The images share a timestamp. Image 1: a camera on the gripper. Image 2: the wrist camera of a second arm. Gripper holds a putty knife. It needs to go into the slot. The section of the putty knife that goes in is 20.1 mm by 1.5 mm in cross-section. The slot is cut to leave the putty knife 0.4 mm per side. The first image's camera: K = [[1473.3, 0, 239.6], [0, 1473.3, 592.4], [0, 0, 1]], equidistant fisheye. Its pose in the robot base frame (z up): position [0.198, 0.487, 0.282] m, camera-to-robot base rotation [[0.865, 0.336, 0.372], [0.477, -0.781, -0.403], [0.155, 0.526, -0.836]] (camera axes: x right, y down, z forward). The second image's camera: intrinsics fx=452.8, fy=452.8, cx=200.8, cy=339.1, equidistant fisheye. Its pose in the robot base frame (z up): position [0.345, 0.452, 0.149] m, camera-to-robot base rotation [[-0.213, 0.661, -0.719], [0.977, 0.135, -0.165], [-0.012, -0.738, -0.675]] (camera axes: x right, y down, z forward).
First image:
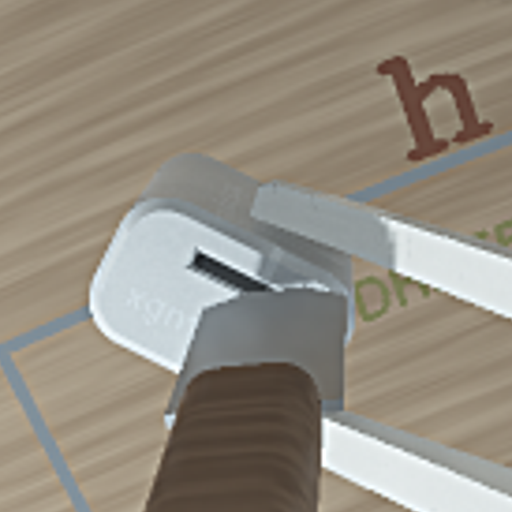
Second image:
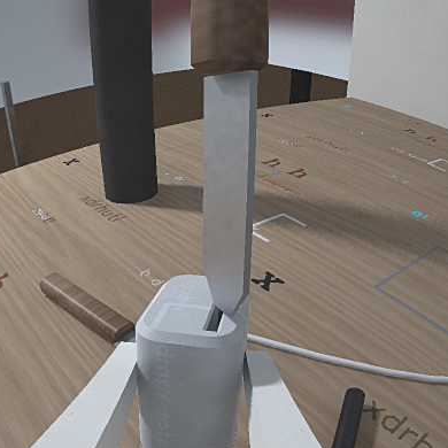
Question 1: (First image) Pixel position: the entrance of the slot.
[259, 290]

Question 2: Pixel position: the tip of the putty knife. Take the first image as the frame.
[277, 291]

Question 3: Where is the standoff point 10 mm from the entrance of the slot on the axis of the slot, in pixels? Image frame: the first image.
[256, 307]

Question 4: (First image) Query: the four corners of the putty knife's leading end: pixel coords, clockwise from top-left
[249, 292], [305, 286], [306, 291], [250, 297]

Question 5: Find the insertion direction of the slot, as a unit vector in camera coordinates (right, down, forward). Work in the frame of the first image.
[0.06, -0.43, 0.90]

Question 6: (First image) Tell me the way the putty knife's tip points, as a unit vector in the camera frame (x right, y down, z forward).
[0.08, -0.45, 0.89]

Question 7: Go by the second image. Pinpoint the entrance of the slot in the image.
[218, 309]

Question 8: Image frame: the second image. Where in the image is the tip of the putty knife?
[223, 310]

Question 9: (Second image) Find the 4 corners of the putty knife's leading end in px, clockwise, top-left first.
[213, 303], [216, 303], [232, 317], [229, 317]

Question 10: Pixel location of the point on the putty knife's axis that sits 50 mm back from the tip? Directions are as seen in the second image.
[228, 80]

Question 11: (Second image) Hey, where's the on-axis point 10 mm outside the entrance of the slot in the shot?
[220, 268]

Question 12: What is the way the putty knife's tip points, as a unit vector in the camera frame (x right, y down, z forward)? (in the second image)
[-0.01, 0.88, 0.47]

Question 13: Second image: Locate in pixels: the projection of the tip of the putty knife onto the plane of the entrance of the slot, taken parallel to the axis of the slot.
[222, 314]

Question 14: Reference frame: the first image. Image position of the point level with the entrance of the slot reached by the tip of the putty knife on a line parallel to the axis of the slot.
[278, 290]

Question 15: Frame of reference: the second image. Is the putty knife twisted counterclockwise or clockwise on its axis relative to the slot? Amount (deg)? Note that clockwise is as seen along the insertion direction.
counterclockwise, 34°

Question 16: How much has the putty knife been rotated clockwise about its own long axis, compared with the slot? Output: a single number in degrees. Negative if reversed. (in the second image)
-34

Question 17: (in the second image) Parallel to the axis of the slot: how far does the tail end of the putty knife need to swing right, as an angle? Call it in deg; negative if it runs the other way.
2

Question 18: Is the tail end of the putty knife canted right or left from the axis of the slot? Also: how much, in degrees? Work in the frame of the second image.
left, 2°

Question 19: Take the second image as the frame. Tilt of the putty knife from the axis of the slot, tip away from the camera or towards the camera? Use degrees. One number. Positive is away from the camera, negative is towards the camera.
-1

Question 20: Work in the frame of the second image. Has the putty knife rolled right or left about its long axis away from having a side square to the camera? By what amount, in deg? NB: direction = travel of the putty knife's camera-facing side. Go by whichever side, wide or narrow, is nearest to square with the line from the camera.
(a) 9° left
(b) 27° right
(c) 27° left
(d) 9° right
b

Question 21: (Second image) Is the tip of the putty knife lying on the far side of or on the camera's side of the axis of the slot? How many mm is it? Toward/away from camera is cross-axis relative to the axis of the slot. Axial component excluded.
camera's side, 3 mm
